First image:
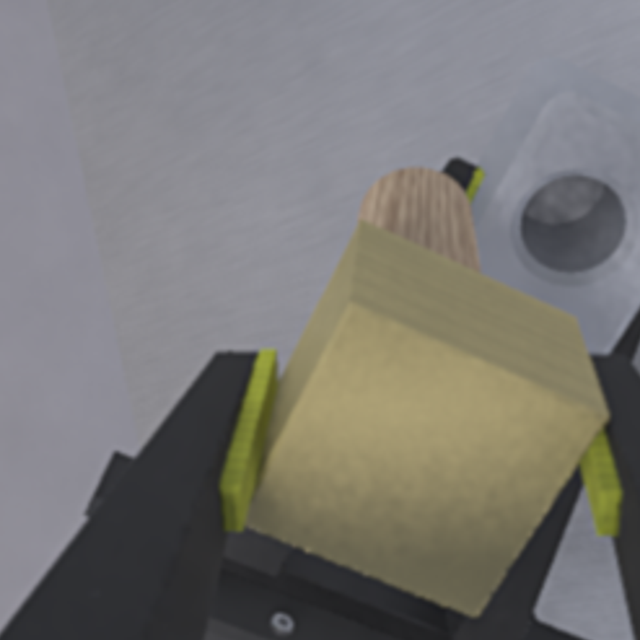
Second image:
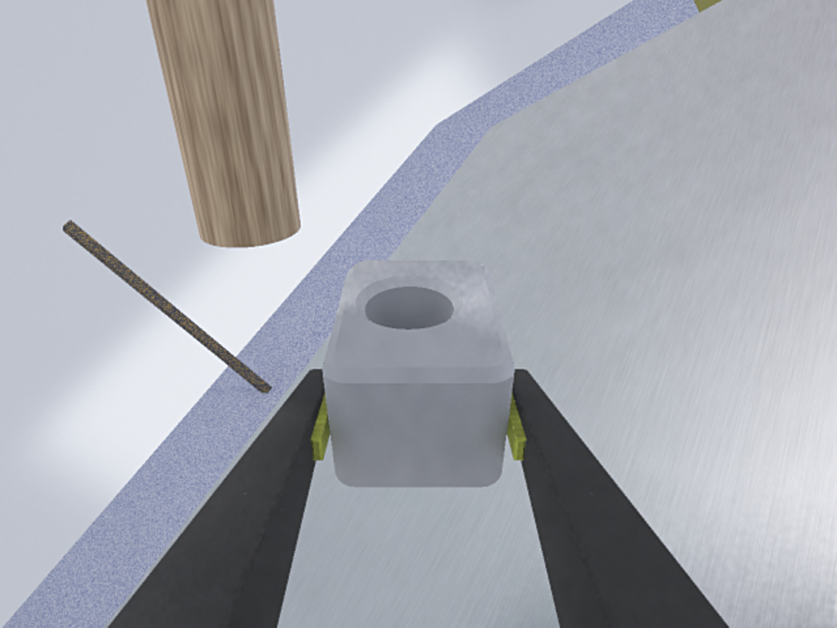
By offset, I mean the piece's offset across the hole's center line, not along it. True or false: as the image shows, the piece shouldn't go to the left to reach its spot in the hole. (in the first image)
True

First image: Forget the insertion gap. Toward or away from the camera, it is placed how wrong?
Too much toward the camera

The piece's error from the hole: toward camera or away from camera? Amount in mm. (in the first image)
Toward camera, 14.9 mm.

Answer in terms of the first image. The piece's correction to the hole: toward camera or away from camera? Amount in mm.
Away from camera, 14.9 mm.
